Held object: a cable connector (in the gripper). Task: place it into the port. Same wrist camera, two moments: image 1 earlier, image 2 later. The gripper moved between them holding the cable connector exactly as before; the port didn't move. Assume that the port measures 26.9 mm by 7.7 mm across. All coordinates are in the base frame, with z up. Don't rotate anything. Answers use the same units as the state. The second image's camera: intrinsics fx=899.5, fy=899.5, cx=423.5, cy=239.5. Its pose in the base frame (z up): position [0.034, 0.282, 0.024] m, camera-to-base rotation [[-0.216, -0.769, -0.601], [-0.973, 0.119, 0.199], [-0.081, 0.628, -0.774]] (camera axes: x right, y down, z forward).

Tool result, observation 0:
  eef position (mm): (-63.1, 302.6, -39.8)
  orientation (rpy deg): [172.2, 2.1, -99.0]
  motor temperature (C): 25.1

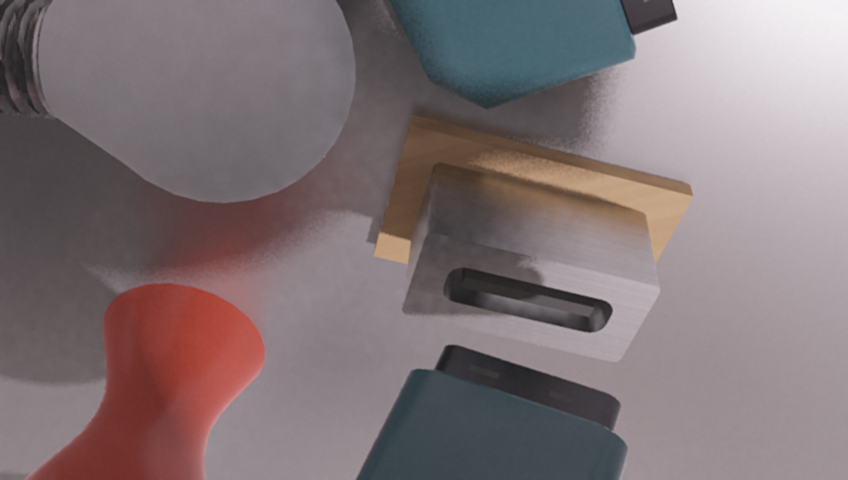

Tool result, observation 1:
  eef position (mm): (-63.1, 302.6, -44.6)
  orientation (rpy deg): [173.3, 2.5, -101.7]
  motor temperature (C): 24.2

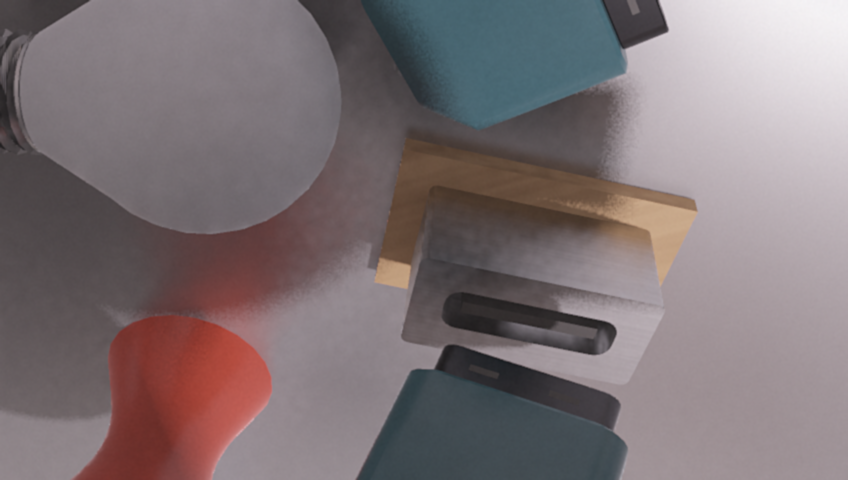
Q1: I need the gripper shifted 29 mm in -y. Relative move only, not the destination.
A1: (0.0, -29.0, 0.0)
